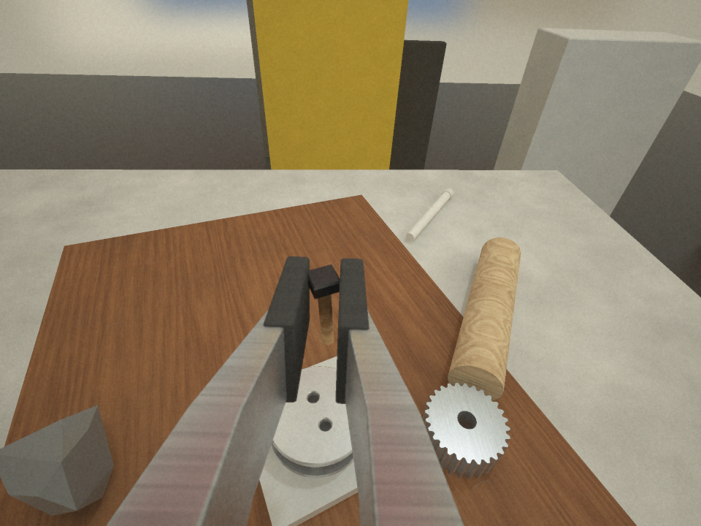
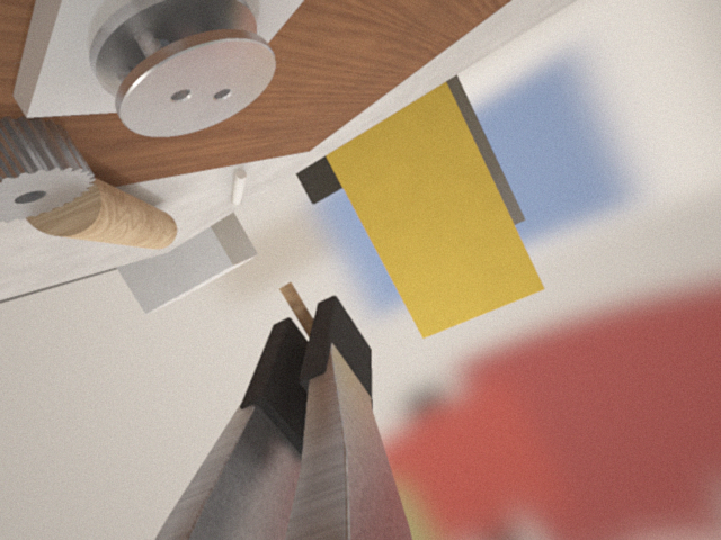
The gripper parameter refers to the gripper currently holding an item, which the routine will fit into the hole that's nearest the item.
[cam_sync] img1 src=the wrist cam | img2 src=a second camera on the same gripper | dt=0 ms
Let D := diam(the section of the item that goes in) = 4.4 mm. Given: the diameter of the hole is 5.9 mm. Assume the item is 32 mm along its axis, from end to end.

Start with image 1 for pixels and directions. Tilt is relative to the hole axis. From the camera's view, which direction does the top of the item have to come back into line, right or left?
Right
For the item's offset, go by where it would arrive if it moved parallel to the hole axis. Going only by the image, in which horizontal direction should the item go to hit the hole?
Leftward
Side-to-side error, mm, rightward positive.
1.2 mm
